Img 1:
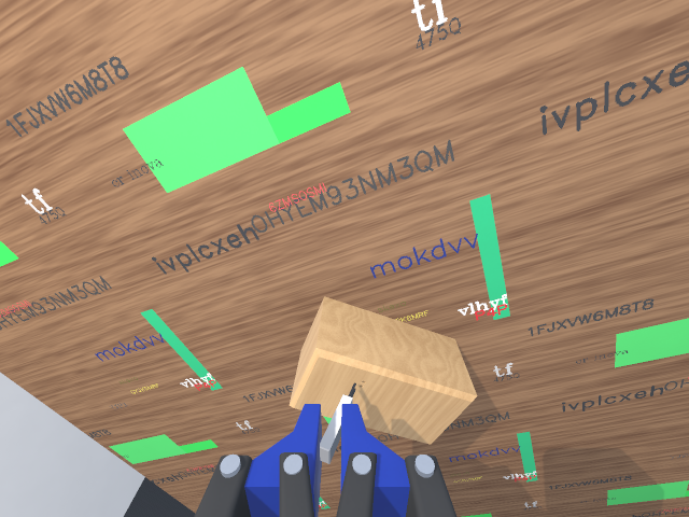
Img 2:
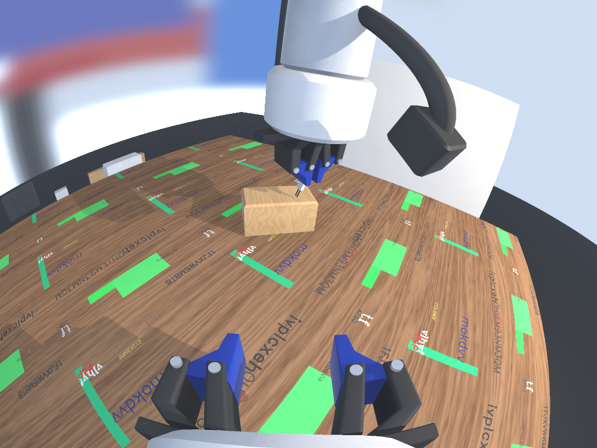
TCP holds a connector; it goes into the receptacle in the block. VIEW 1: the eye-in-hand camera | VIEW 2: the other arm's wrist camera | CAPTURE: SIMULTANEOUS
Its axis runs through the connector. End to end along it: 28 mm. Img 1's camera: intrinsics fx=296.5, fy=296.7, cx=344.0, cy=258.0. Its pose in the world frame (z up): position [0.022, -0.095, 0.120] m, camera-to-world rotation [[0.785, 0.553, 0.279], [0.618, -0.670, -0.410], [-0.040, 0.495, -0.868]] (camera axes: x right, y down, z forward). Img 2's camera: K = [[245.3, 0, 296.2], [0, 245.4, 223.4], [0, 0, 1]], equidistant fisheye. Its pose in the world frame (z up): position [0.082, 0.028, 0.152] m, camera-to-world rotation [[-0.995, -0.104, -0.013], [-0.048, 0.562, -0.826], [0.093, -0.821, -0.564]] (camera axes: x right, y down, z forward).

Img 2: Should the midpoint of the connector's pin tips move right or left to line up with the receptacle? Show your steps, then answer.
Tip at (296, 196), receptacle at (292, 198)
Gap along the axis ≈ 1.8 mm
Pushed straight in, it lands at (295, 197)
Its miss has a component of 3.3 px right
Scale that way ≈ 1.1 px/mm
Offset = 3.3 / 1.1 = 3.0 mm
=> Left
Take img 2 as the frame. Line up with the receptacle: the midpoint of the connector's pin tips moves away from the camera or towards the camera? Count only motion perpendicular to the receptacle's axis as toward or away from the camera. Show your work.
Img 2: tip at (296, 196), receptacle at (292, 198)
Img 1: tip at (355, 386), receptacle at (362, 384)
Let g be the gap along the axis, d the offset away from img 2's camera, and s the offset to the right in img 2
s ≈ 3.0 mm
In img 2 it looks 2.0 mm out along the axis: 0.88 g + 0.48 d = 2.0
In img 1 it looks -2.8 mm across the axis (right is positive): -0.64 d - 0.77 s = -2.8
Solving: g = 1.9 mm, d = 0.8 mm
=> Towards
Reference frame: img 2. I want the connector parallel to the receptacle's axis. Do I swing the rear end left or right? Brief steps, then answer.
Tip at (296, 196)
10 mm back along its center line: (300, 186)
If it were straight, that would be at (297, 186)
The difference has a component of 3.7 px right
At about 1.12 px/mm, that's 3.7 / 1.12 = 3.3 mm
Its rear end leans asin(3.3 / 10) = 19° that way, so its tip points left
=> Left
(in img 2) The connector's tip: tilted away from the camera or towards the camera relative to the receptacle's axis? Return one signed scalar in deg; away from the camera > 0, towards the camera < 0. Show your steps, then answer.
Tip at (296, 196)
10 mm back along its center line: (300, 186)
If it were straight, that would be at (297, 186)
The difference has a component of 0.5 px away from the camera
At about 0.48 px/mm, that's 0.5 / 0.48 = 1.0 mm
Its rear end leans asin(1.0 / 10) = 6° that way, so its tip points towards the camera
=> -6
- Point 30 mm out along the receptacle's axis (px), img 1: (363, 473)
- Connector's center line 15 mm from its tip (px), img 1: (340, 419)
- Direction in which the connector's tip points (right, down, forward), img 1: [0.36, -0.35, 0.86]
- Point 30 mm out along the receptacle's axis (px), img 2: (295, 167)
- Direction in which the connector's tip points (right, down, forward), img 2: [-0.42, 0.80, 0.44]
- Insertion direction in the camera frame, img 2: [-0.09, 0.82, 0.56]
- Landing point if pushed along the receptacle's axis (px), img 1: (355, 382)
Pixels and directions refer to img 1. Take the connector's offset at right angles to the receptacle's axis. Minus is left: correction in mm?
2.8 mm
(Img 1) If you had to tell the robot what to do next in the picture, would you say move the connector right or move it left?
I'd say move it right.
